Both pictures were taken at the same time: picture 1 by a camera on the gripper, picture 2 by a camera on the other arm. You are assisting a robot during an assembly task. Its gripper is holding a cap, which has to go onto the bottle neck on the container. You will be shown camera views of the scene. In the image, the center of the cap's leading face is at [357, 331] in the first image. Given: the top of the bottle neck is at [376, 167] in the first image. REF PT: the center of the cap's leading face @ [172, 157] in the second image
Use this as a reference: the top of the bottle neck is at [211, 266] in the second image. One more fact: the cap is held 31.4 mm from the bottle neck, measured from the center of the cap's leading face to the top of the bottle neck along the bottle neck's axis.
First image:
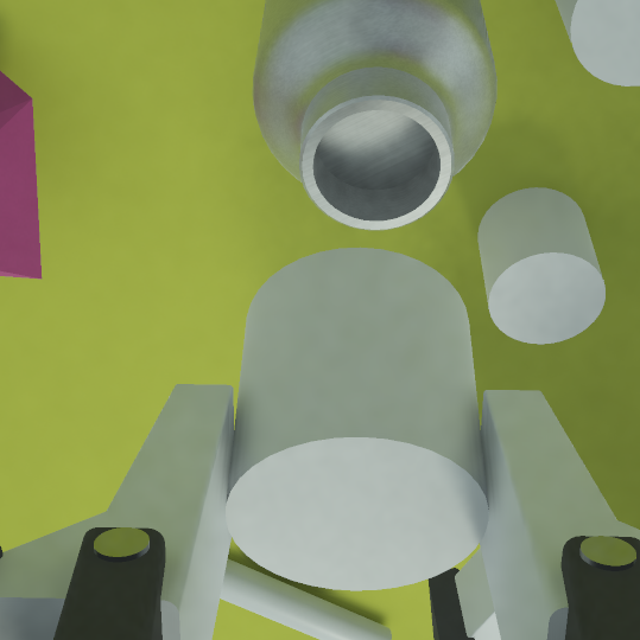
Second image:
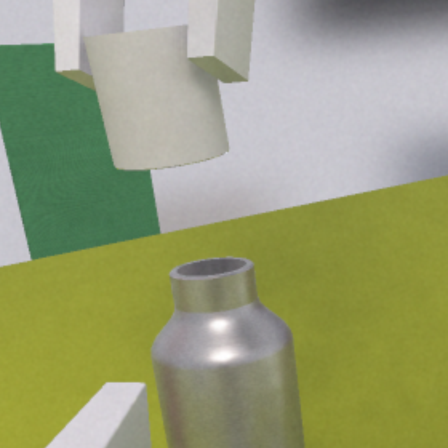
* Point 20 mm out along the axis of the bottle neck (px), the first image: [379, 241]
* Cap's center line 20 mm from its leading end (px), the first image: [357, 446]
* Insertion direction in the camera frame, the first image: [0.01, -0.64, 0.77]
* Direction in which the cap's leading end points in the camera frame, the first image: [0.01, -0.71, 0.71]
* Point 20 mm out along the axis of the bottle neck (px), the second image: [201, 196]
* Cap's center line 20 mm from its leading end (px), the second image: [156, 76]
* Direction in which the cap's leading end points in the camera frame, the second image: [0.11, 0.90, 0.43]
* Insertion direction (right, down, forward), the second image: [0.08, 0.93, 0.35]
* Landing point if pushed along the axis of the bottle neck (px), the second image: [190, 273]
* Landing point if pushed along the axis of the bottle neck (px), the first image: [356, 205]
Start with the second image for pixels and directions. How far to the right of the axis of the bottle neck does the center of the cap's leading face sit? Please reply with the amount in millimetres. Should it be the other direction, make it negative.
-6
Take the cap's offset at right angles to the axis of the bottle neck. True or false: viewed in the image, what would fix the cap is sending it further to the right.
True
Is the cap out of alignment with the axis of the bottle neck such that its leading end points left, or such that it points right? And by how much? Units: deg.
Right, 3°
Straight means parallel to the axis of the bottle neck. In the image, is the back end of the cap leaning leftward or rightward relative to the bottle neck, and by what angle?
Leftward, 3°
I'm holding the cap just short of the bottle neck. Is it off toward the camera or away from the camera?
It's off toward the camera.
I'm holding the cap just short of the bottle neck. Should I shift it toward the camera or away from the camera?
I should shift it away from the camera.
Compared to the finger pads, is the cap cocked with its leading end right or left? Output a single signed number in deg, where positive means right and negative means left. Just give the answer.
0
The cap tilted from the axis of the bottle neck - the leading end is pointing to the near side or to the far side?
Far side
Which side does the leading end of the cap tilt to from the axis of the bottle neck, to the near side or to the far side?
Far side
